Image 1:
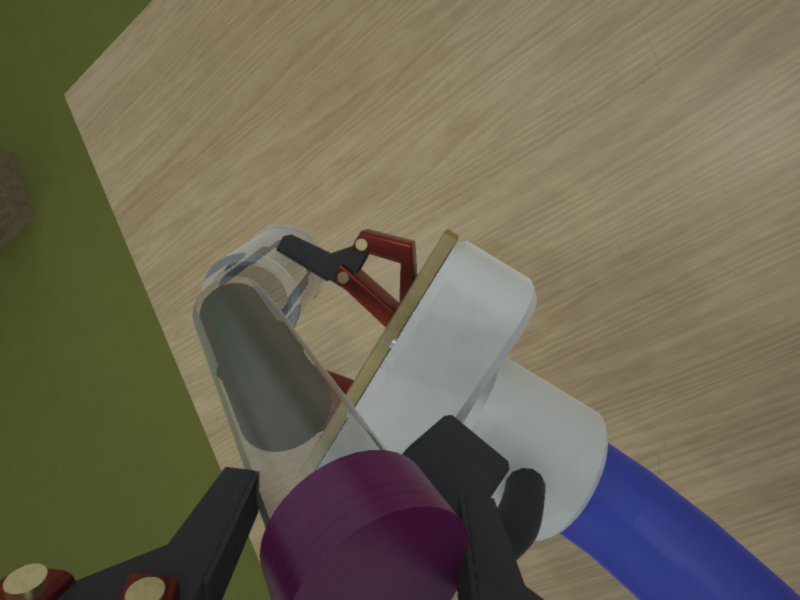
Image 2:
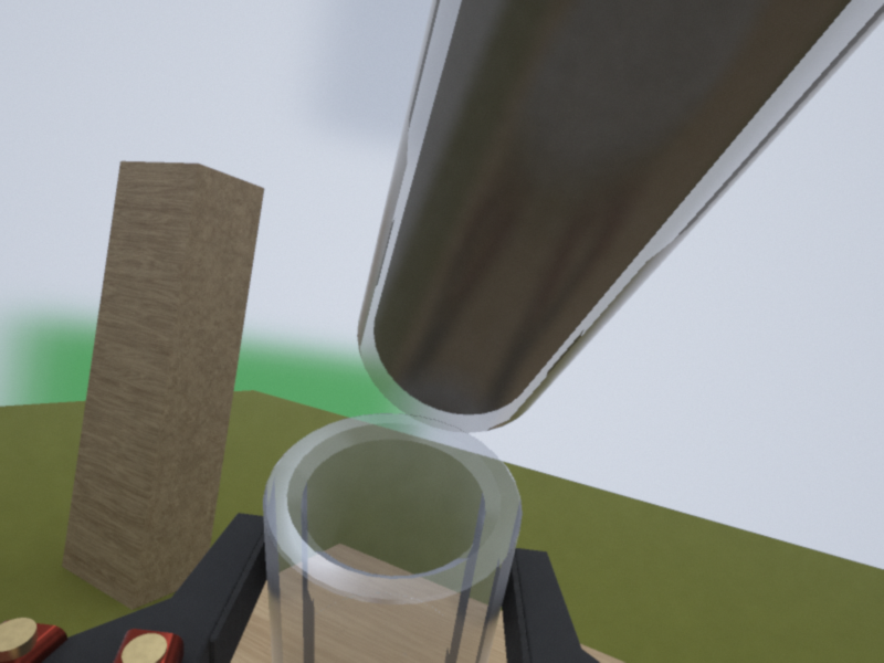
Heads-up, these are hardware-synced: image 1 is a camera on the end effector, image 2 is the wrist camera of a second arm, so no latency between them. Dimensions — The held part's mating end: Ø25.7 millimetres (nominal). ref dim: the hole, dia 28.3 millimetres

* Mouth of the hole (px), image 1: (250, 301)
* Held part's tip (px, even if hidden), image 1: (233, 312)
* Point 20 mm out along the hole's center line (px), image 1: (232, 319)
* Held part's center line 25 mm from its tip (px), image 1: (250, 343)
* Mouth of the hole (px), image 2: (396, 488)
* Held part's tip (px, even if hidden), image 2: (453, 343)
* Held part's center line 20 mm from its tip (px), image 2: (505, 244)
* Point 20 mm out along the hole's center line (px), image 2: (406, 378)
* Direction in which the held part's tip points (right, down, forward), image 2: [-0.25, 0.53, 0.81]
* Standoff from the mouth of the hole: 26.2 mm
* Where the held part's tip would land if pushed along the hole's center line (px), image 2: (434, 492)
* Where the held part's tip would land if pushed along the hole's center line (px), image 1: (256, 289)

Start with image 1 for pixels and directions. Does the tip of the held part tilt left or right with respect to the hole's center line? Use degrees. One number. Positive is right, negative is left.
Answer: -29.6

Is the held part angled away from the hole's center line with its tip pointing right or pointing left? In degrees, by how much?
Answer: Left, 29.6°

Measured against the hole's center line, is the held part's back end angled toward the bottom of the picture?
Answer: Yes

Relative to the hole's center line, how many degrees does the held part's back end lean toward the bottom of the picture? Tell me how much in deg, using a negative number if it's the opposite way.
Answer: +4.4

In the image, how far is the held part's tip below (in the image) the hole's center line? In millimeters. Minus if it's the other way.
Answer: -5.1
